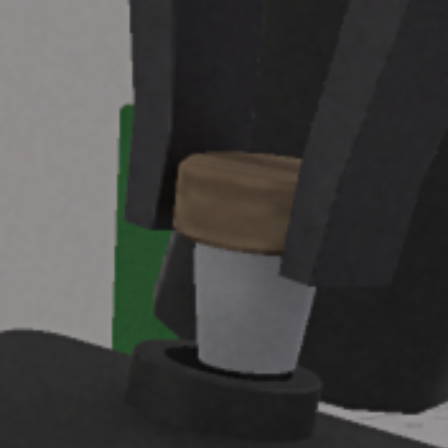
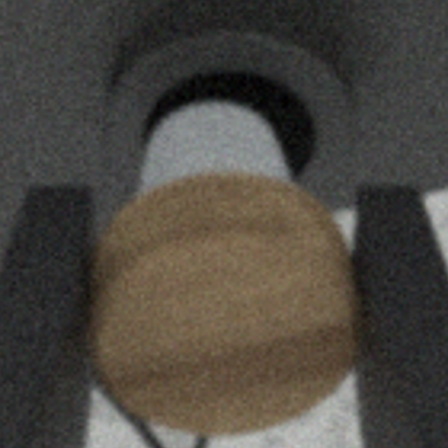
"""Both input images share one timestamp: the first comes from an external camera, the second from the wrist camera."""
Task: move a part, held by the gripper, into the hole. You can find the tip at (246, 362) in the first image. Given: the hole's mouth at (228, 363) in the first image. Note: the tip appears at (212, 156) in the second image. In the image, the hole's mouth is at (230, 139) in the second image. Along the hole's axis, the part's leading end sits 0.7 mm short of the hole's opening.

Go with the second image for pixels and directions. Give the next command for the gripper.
Swing the part's tail end 3° to the left and 4° further from the camera, pivoting on its tip. Shift the part 0.0019 m to the right and 0.0017 m nearer to the camera. Then guide it straight in.
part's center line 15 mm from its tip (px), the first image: (257, 259)
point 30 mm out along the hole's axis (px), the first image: (267, 160)
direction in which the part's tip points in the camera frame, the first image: [-0.09, 0.98, 0.19]
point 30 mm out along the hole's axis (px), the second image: (231, 356)
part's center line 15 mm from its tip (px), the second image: (219, 248)
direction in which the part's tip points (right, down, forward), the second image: [-0.05, -0.51, 0.86]
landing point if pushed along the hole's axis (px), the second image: (212, 151)
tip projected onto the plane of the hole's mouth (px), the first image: (245, 367)
